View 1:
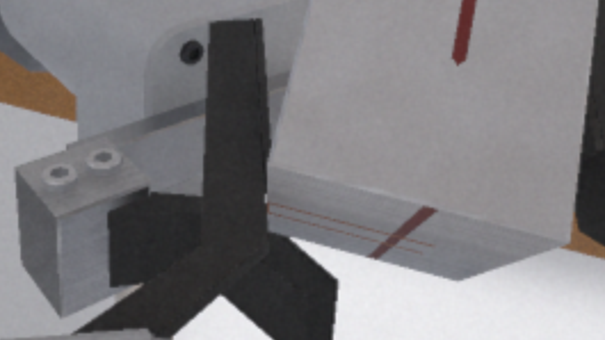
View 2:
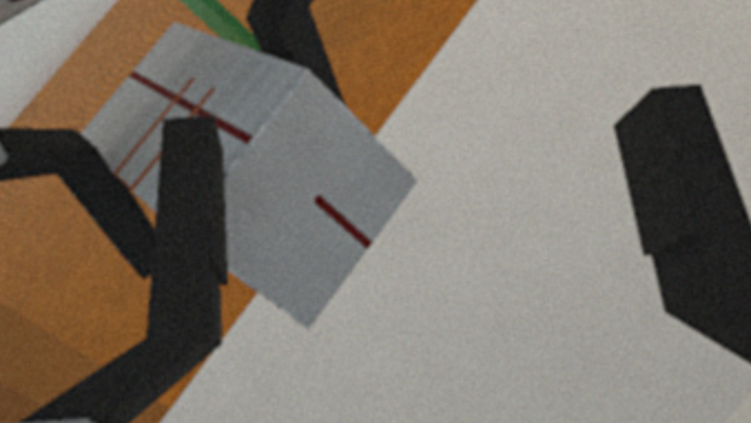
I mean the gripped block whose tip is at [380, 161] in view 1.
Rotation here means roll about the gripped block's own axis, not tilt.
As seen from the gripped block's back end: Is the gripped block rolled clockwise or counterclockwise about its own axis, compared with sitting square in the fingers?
Clockwise
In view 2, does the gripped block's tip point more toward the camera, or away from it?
Toward
